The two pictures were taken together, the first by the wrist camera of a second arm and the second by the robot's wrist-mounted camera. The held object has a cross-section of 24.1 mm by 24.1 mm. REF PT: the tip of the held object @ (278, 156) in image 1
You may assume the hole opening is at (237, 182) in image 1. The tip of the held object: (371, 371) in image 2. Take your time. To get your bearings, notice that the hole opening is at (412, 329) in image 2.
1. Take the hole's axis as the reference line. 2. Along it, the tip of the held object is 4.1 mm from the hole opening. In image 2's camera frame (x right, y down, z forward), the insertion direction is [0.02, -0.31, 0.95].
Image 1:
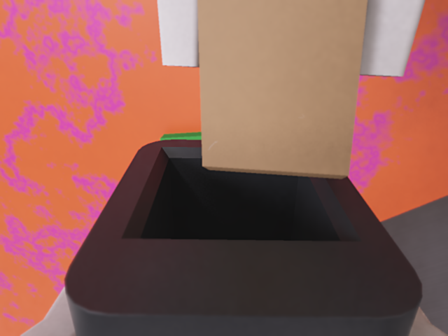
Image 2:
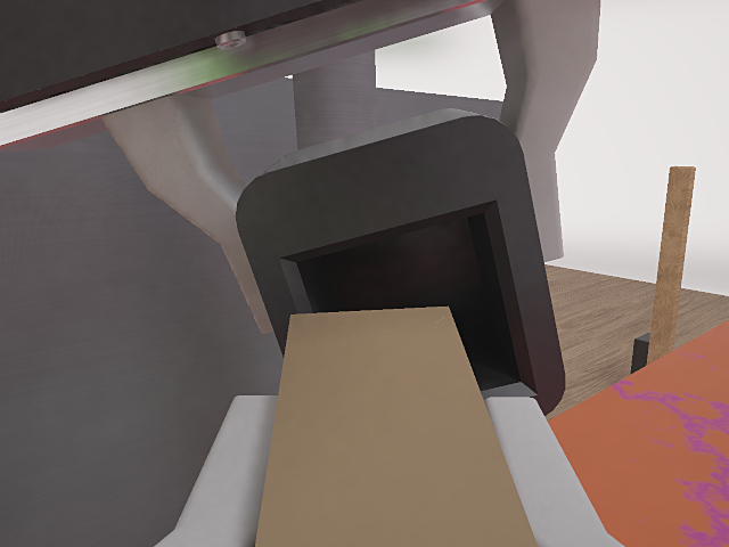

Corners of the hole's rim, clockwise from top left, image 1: (168, 150), (301, 151), (344, 233), (137, 230)
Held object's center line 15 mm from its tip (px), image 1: (281, 78)
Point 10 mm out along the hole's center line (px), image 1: (239, 134)
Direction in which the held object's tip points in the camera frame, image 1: [0.01, 0.95, 0.30]
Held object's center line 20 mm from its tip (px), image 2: (380, 463)
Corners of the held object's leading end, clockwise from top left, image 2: (297, 316), (441, 308), (438, 421), (308, 428)
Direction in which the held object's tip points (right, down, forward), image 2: [-0.04, -0.42, 0.91]
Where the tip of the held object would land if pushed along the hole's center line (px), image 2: (371, 360)
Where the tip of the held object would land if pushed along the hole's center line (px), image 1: (276, 174)
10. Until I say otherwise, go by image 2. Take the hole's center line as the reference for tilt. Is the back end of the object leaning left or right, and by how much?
Right, 3°
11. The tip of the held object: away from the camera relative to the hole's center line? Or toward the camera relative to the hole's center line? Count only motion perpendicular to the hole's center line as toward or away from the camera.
Away
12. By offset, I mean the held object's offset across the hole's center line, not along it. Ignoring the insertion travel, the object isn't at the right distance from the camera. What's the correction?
Bring it closer to the camera.
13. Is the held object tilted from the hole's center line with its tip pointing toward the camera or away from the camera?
Toward
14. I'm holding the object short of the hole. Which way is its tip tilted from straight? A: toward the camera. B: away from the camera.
A
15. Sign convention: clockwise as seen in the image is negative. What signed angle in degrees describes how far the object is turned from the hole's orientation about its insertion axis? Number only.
-14
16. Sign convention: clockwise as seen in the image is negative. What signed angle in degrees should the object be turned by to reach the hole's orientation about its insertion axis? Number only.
14
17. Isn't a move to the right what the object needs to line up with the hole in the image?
Yes
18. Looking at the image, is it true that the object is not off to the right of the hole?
Yes
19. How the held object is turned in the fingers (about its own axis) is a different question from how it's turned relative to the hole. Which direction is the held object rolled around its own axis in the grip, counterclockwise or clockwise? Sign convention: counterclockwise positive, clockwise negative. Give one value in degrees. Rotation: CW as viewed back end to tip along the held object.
+2
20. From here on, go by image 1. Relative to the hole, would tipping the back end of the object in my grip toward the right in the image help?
Yes
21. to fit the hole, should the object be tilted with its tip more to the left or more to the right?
left
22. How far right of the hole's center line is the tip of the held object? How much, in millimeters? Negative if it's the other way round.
+8
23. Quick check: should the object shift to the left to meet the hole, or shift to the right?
It should shift to the left.
